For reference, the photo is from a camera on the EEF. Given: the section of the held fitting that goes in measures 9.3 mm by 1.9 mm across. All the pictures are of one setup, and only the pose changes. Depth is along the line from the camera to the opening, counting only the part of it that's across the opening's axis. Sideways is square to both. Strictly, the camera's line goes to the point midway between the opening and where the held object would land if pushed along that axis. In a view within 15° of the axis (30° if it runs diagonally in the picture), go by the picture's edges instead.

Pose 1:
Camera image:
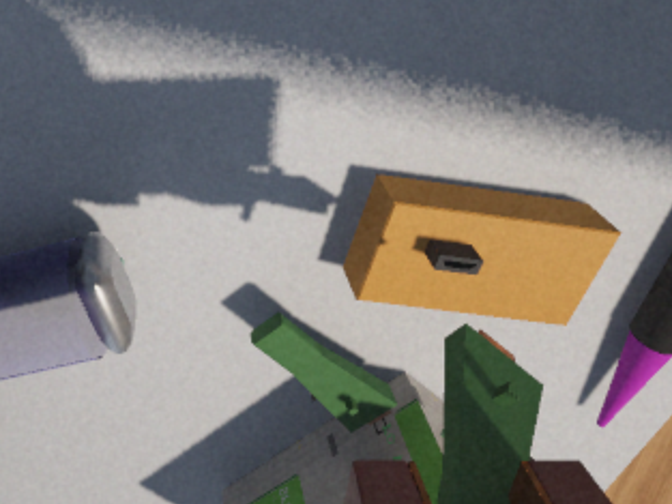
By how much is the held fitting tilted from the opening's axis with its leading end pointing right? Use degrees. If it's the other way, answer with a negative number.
25.4
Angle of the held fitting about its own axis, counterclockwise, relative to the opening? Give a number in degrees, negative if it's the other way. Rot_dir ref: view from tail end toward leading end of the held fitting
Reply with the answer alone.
-17.8
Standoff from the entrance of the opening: 0.0227 m

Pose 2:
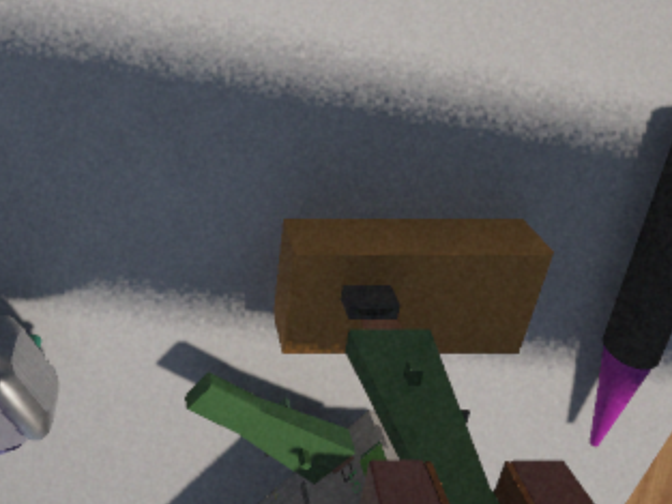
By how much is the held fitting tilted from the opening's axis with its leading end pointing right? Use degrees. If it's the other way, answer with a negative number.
0.0
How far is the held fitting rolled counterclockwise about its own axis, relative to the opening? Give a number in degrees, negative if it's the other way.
0.0
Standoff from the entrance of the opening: 0.0034 m

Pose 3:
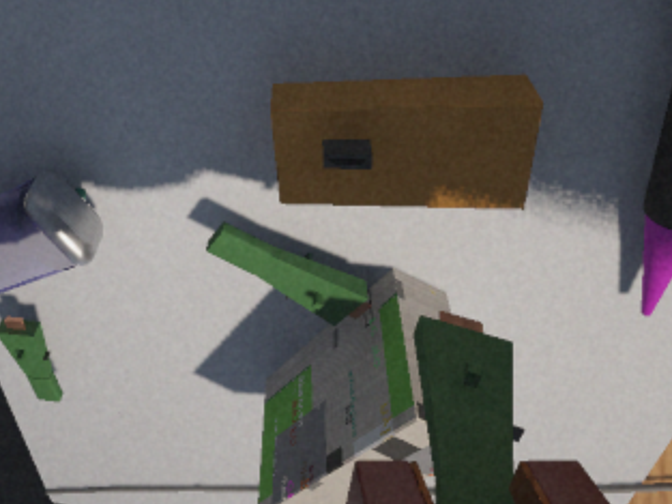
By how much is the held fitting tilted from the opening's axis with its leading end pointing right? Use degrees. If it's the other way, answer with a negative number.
7.7
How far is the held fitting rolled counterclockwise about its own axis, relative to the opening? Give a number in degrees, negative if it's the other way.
-9.6
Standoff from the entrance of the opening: 0.0272 m
